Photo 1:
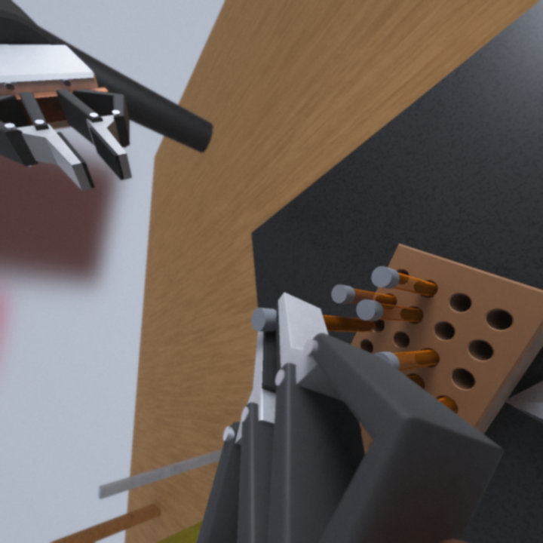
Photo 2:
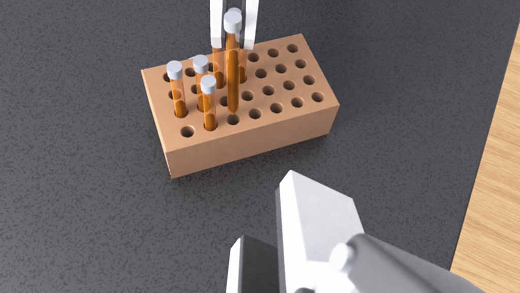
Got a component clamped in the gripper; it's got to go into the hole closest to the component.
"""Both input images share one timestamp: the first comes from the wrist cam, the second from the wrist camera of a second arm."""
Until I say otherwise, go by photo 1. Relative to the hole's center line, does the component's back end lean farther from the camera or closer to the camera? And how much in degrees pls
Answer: Closer, 0.9°
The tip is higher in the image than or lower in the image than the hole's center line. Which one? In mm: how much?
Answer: Lower, 0.8 mm
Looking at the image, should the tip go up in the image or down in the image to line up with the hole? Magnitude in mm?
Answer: Up, 0.8 mm
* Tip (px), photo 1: (374, 325)
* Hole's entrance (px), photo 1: (377, 324)
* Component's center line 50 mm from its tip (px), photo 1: (323, 323)
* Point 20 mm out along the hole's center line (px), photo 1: (359, 323)
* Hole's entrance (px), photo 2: (233, 119)
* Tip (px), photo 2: (233, 113)
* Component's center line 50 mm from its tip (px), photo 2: (233, 68)
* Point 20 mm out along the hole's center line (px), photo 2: (233, 103)
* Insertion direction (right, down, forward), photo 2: [-0.07, 0.49, 0.87]
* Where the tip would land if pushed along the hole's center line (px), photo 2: (233, 117)
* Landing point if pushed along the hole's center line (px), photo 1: (378, 326)
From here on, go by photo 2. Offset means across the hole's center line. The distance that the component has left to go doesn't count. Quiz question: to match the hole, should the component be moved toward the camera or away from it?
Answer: Toward it
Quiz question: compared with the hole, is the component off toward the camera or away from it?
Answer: Away from it
